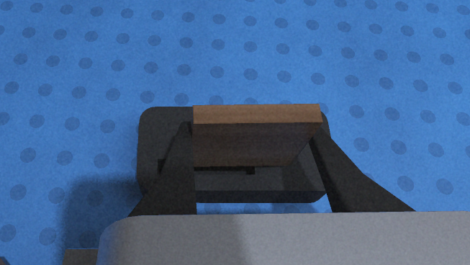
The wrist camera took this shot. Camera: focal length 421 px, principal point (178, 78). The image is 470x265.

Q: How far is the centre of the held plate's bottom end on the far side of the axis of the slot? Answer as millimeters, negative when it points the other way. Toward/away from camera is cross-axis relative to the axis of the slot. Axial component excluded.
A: 4.2
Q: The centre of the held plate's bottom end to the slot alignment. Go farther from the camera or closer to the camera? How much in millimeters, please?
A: 4.2 mm closer
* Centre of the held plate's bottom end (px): (239, 158)
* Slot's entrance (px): (206, 166)
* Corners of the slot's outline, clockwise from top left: (157, 158), (253, 158), (255, 174), (157, 174)
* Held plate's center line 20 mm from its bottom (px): (247, 137)
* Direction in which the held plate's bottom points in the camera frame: [0.00, 0.50, 0.87]
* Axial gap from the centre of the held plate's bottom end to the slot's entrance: 8.0 mm
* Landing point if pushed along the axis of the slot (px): (237, 165)
